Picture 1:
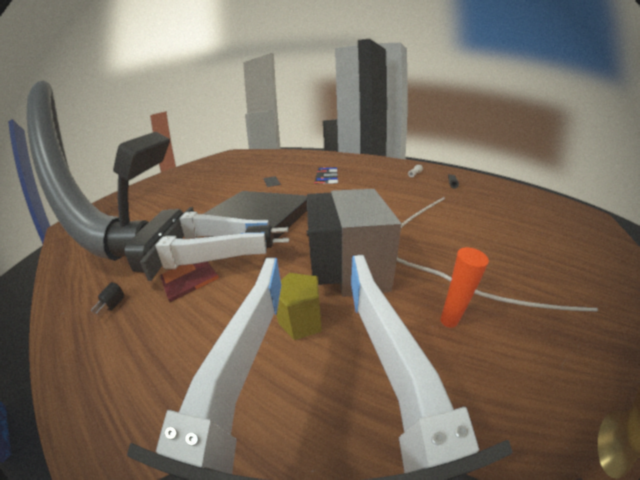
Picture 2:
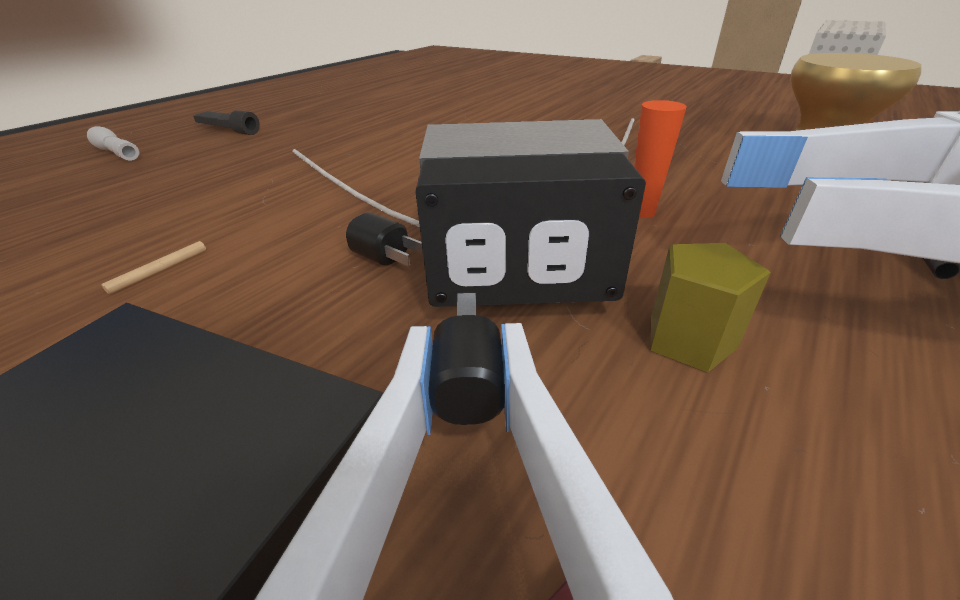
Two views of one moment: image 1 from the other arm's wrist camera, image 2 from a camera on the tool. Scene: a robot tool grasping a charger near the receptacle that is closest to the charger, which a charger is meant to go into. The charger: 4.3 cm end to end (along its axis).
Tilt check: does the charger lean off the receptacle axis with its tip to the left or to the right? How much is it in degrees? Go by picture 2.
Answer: 0°
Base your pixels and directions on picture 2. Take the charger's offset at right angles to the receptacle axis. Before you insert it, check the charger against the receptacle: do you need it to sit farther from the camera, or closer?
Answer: Closer
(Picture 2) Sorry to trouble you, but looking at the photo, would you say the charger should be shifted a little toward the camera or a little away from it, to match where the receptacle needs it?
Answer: toward
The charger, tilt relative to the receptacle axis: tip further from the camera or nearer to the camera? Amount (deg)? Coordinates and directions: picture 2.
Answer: further, 1°
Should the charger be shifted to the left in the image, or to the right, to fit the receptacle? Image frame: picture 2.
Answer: It should be shifted to the right.
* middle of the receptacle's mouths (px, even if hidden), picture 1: (309, 228)
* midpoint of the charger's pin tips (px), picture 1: (288, 235)
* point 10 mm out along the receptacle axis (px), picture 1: (299, 228)
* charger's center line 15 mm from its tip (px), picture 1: (273, 236)
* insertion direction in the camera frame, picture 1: [1.00, -0.07, 0.04]
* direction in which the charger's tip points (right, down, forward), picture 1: [1.00, -0.06, 0.05]
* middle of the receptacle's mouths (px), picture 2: (476, 256)
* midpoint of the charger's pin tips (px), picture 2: (467, 308)
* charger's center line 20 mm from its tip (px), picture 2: (467, 346)
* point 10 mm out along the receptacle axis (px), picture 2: (476, 270)
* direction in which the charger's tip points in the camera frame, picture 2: [-0.03, -0.58, 0.81]
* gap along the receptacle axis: 22 mm
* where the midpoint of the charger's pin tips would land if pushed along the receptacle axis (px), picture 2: (467, 274)
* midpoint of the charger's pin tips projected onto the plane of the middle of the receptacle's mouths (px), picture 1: (309, 233)
